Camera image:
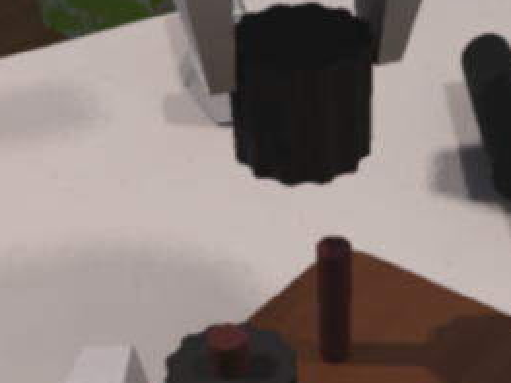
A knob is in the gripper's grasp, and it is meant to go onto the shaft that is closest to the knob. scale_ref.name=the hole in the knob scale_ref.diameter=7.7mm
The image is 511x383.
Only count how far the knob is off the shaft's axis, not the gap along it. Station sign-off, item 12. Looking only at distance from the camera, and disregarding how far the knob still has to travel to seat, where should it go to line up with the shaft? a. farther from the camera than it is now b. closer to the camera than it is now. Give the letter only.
b

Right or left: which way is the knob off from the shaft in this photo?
It's off to the left.
